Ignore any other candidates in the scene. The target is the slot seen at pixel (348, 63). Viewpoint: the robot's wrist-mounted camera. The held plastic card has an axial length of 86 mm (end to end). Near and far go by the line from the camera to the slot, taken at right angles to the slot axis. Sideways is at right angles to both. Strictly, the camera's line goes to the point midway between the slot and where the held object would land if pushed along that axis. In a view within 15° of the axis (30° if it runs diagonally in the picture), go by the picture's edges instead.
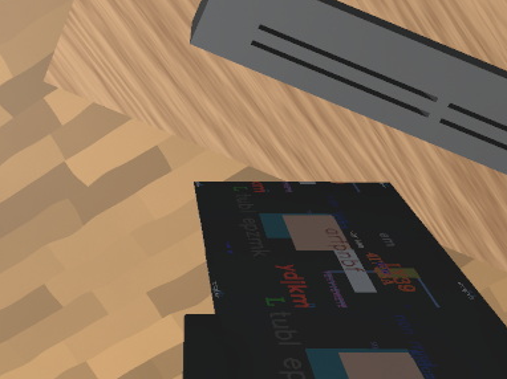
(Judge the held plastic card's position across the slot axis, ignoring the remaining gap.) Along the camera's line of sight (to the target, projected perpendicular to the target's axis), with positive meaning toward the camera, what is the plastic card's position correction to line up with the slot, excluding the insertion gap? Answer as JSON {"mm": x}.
{"mm": 20}
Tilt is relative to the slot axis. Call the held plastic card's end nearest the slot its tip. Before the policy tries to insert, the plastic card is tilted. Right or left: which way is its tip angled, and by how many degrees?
Left, 3 degrees
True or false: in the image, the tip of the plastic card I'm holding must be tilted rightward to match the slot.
True
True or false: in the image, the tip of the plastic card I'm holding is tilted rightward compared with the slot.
False
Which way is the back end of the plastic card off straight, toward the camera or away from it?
Away from the camera, by 4°.
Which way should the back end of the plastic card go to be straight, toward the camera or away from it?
Toward the camera, by 4°.
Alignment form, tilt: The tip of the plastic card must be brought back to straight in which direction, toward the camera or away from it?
The tip must be brought back 4° away from the camera.
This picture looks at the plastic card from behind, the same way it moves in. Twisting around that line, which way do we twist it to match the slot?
Clockwise.
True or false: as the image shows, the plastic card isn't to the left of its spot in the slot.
False
